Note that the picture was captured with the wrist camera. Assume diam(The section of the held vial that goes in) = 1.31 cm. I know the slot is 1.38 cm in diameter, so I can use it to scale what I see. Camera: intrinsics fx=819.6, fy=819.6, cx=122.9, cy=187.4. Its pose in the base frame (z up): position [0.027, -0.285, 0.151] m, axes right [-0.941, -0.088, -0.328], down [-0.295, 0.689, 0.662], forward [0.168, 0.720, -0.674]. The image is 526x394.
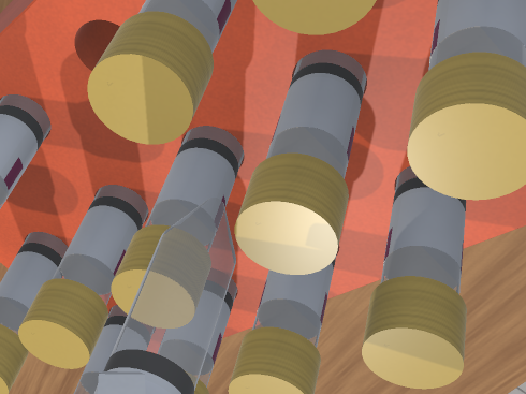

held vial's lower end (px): (215, 204)
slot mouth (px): (106, 49)
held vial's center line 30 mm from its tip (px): (164, 340)
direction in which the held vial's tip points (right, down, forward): [0.33, -0.66, 0.67]
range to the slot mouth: 16.7 cm
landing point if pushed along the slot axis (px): (252, 105)
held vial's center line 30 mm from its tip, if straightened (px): (164, 340)

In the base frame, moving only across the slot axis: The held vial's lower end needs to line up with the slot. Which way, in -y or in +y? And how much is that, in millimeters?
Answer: -y, 3 mm

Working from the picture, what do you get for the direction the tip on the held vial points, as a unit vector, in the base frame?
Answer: [0.00, 0.00, -1.00]

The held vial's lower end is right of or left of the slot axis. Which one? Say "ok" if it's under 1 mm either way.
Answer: right

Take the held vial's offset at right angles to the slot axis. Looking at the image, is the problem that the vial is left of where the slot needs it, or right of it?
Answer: It's right of it.

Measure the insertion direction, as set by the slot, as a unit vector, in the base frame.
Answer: [0.00, 0.00, -1.00]

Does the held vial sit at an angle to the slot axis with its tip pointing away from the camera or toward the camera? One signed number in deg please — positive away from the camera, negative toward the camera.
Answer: 0

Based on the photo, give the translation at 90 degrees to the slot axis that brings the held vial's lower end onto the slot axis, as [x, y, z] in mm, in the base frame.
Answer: [31.0, -3.4, 0.0]
